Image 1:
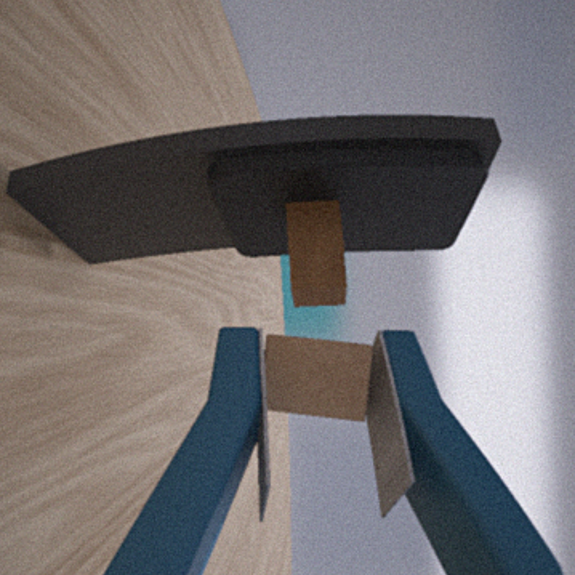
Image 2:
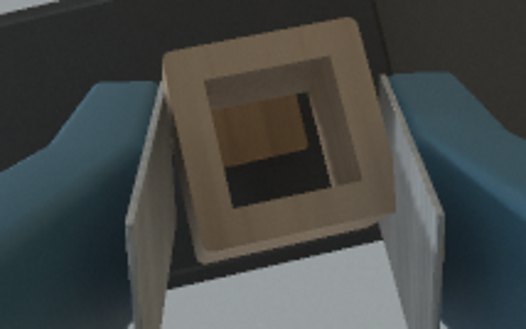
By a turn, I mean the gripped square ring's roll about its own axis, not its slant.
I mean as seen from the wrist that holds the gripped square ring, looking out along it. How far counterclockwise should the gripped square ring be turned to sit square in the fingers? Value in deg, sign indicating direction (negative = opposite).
-12
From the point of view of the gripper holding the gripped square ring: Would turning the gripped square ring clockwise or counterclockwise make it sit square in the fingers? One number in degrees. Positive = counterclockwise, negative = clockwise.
-12
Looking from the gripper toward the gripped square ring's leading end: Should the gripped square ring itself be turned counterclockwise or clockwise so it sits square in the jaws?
clockwise
